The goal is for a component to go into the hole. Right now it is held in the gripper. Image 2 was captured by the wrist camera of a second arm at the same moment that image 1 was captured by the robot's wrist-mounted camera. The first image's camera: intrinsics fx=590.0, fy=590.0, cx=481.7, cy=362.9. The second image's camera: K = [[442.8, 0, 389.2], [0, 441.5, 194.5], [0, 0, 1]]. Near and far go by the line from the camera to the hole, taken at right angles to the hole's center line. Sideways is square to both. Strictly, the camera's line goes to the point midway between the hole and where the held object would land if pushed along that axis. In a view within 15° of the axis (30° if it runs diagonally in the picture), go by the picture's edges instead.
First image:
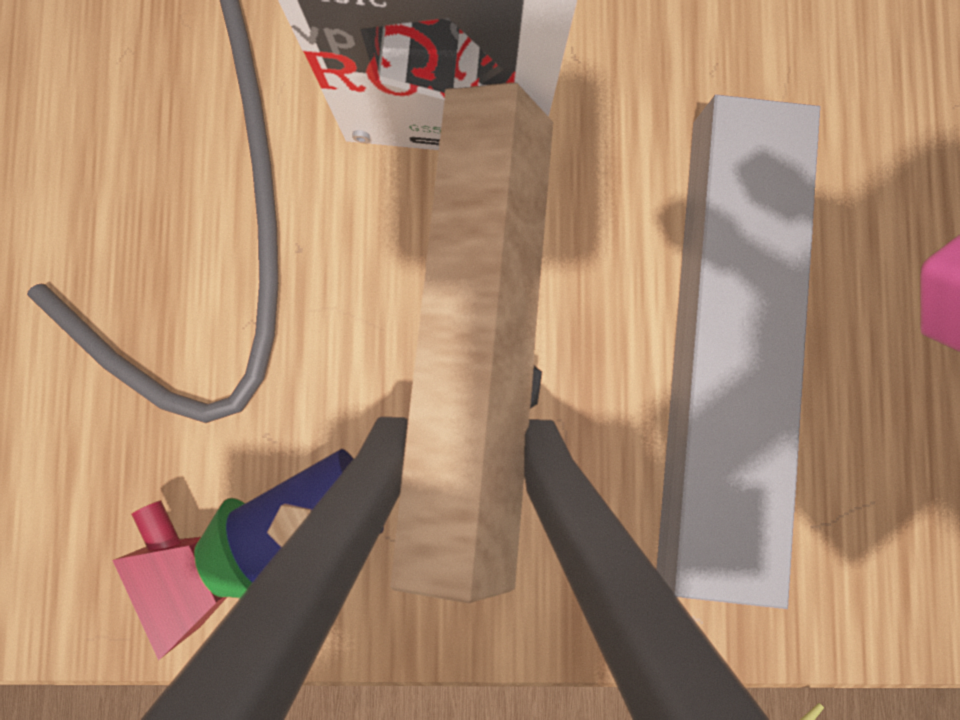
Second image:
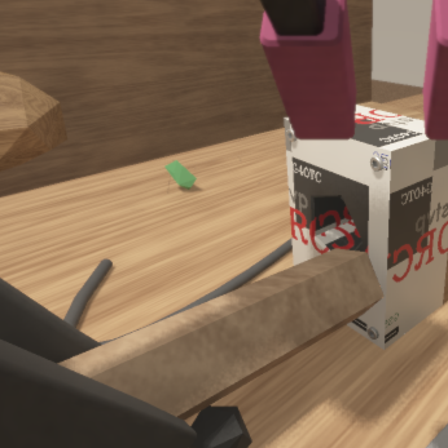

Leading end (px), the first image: [494, 113]
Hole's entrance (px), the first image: [428, 62]
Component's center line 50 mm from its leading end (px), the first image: [475, 310]
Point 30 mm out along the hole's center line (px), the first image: [414, 195]
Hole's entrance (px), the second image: [333, 227]
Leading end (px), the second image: [357, 279]
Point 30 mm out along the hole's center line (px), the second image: [267, 256]
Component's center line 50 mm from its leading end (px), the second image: [239, 338]
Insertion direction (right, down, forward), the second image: [0.66, -0.28, 0.69]
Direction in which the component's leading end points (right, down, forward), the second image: [0.66, -0.22, 0.72]
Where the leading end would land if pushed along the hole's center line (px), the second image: [360, 277]
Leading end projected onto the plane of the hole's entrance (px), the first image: [495, 106]
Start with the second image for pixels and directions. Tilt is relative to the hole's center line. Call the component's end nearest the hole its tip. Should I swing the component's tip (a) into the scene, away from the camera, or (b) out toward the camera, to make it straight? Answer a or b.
b
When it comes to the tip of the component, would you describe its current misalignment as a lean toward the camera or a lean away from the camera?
Away
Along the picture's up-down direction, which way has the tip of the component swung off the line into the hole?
Downward
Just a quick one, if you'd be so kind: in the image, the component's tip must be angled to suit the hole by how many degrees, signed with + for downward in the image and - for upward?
-2.7°
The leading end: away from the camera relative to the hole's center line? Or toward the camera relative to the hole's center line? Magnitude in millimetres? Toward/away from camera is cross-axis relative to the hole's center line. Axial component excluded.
Toward, 2 mm
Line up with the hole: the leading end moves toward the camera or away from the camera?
Away
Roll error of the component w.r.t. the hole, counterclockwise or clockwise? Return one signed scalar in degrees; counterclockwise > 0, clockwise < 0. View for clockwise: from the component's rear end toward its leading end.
-1.0
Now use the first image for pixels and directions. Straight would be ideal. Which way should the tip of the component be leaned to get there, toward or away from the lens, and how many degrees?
Toward the lens, 3.5°
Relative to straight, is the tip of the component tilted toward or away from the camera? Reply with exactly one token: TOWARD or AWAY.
AWAY
